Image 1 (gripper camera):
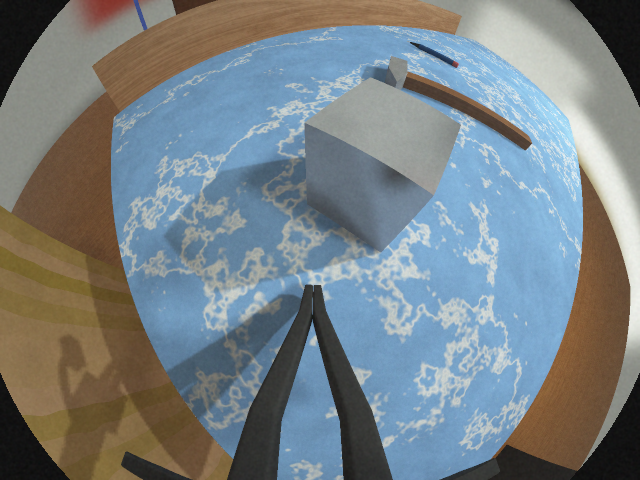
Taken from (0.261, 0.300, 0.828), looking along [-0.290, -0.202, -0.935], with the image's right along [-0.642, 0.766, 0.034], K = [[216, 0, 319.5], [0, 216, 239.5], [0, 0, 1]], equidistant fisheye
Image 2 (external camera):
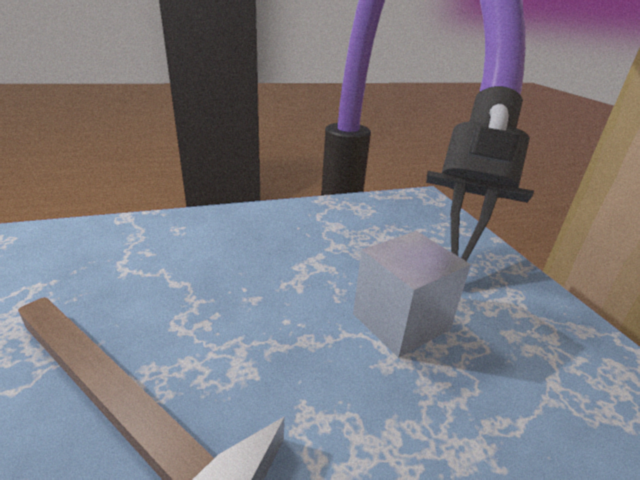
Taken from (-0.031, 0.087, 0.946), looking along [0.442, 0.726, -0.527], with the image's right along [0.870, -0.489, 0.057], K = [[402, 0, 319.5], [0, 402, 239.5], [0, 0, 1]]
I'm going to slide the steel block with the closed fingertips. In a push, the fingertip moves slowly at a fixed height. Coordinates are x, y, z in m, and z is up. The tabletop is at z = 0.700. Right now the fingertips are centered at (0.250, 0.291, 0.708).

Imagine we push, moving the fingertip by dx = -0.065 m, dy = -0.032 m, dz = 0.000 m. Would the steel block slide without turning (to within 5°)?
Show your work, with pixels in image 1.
The push goes from (313, 291) to (339, 185).
In image 1, it goes mostly up.
The center of mass is at (379, 164). Projected to the push's height, it's at (369, 189).
The push's line passes left of the center of mass.
Pushing up, left of the center of mass, turns it clockwise.
Answer: No
